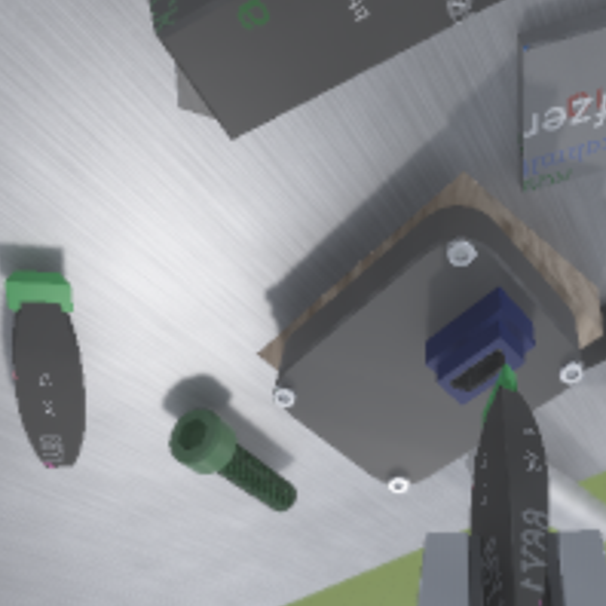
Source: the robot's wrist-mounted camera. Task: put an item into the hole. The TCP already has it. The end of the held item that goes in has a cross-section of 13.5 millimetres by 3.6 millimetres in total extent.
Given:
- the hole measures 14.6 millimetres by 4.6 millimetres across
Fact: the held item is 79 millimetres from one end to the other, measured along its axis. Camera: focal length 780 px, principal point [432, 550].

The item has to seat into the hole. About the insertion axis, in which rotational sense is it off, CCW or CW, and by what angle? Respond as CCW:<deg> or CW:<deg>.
CCW:28.4
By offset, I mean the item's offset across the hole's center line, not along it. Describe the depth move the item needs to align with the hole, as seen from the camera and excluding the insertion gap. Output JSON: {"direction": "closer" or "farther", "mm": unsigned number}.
{"direction": "farther", "mm": 5}
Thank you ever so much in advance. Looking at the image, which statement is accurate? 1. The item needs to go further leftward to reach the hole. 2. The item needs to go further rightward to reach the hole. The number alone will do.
1
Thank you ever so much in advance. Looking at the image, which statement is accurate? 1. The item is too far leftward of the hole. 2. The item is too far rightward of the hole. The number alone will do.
2
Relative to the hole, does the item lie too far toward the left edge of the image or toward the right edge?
It lies too far toward the right edge.
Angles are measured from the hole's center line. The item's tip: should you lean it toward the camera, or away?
toward
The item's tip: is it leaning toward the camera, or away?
away
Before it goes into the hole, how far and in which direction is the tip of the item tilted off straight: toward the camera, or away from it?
13.9° away from the camera
